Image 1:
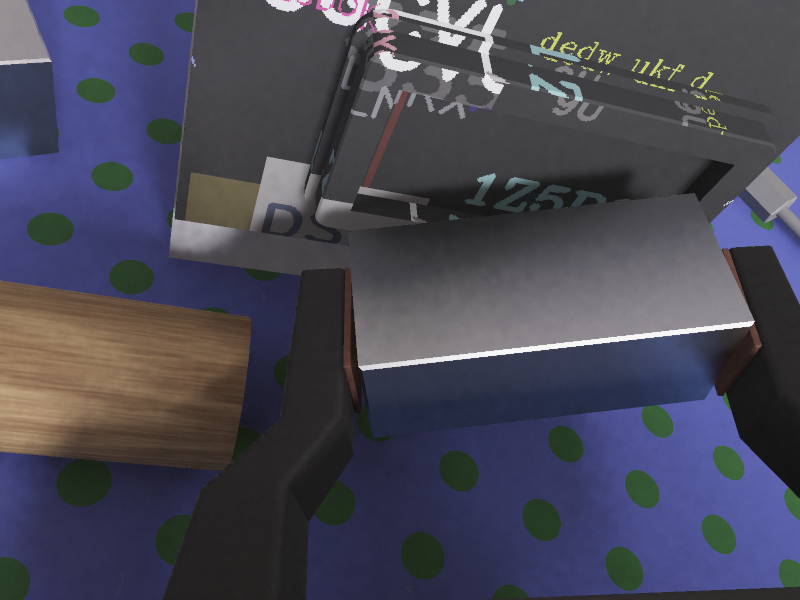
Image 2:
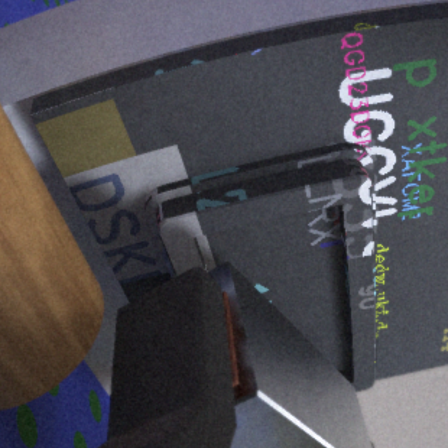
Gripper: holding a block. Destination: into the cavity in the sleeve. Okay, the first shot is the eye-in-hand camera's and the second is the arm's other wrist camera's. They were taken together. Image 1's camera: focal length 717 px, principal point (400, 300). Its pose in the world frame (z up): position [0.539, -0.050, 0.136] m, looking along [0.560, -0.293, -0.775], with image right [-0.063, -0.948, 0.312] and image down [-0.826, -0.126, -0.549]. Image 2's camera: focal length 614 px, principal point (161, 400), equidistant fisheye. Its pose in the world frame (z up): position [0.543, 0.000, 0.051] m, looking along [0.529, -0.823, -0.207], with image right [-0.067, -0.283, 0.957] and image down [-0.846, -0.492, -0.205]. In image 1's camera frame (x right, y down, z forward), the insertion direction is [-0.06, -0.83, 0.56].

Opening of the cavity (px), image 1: (540, 188)
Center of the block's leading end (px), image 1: (515, 255)
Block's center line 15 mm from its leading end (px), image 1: (532, 323)
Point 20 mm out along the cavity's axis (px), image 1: (561, 278)
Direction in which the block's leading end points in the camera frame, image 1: [-0.10, -0.81, 0.58]
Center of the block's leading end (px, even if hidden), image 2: (252, 357)
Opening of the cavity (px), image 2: (289, 322)
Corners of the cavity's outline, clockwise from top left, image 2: (193, 238), (342, 204), (354, 382), (250, 404)
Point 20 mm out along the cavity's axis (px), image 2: (306, 398)
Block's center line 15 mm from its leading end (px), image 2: (266, 419)
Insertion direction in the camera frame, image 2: [-0.07, -0.85, 0.53]
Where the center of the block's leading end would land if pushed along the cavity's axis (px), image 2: (246, 326)
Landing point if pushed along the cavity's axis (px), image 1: (508, 219)
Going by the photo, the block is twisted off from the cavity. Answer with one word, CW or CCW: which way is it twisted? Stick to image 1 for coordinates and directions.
CCW
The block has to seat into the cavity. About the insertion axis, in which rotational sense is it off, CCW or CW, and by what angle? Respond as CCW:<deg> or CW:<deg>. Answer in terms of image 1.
CCW:21
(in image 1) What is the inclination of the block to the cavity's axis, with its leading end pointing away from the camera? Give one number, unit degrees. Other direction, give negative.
1
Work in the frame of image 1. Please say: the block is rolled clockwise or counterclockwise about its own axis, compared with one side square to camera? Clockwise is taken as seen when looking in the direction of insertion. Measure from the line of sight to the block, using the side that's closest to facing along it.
Clockwise
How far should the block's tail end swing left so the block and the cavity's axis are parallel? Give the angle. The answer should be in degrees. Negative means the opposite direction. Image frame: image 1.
2
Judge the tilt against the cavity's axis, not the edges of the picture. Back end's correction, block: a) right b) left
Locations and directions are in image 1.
b
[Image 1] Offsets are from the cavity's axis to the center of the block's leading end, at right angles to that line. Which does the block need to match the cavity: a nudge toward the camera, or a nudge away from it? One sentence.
It needs a nudge toward the camera.
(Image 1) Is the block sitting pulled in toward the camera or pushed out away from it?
Pushed out away from the camera, 7 mm.
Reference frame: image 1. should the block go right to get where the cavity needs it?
yes
